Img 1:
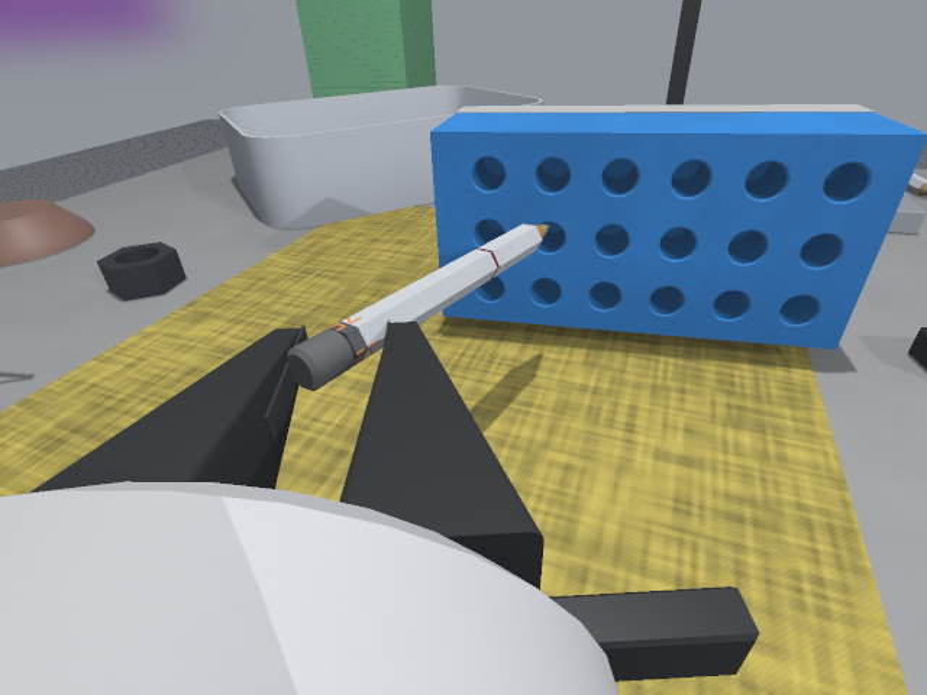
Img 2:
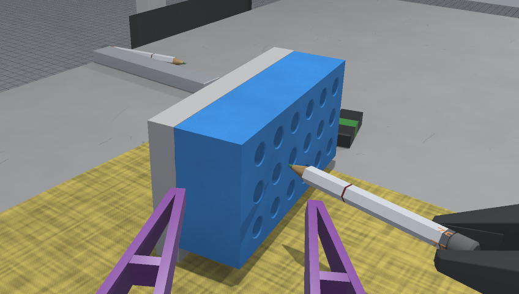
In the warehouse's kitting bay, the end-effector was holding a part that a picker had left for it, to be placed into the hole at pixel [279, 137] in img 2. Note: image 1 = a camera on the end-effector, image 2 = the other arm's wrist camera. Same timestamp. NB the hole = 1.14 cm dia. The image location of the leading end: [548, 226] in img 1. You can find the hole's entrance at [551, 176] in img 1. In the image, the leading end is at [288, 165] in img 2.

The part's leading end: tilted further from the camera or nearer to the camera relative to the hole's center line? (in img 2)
Further

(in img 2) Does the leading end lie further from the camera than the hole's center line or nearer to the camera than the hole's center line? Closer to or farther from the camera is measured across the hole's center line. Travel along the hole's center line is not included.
Further

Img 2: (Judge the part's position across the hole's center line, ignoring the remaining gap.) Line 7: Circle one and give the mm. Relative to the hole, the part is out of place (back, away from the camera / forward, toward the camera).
Back, away from the camera, 7.6 mm
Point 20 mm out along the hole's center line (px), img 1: [546, 193]
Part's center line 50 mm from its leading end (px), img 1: [466, 274]
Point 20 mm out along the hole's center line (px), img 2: [314, 146]
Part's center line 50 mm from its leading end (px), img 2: [362, 200]
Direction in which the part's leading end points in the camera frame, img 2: [-0.67, -0.31, 0.67]
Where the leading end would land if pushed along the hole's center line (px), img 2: [277, 162]
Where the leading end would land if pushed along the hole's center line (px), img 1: [550, 219]
